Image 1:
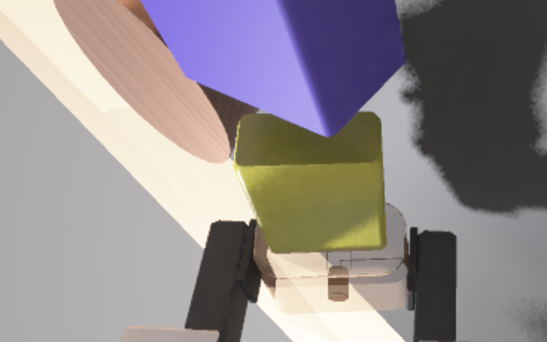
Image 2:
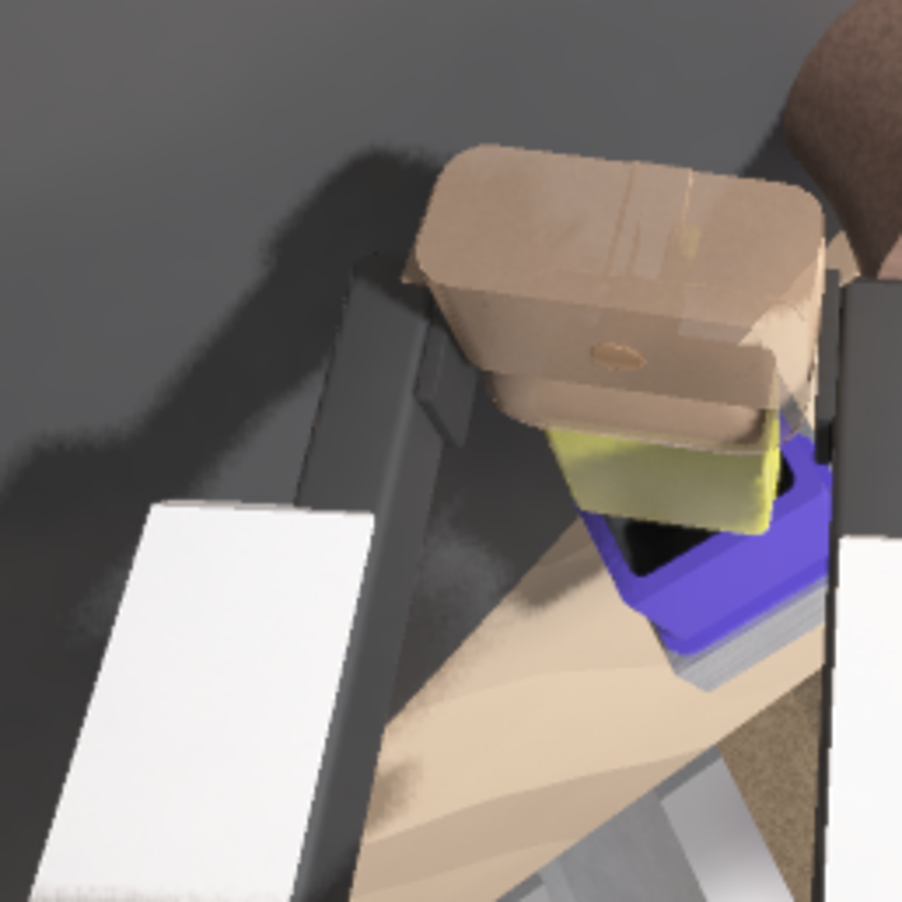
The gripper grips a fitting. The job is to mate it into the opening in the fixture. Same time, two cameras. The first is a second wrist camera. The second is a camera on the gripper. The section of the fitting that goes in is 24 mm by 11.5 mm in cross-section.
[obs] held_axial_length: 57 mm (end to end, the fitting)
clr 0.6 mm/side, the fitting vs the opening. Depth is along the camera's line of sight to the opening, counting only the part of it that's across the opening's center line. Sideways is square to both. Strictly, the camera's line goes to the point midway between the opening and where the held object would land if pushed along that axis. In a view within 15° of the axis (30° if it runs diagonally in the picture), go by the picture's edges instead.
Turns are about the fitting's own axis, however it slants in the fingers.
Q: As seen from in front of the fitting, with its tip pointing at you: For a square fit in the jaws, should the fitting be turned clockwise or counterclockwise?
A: Clockwise
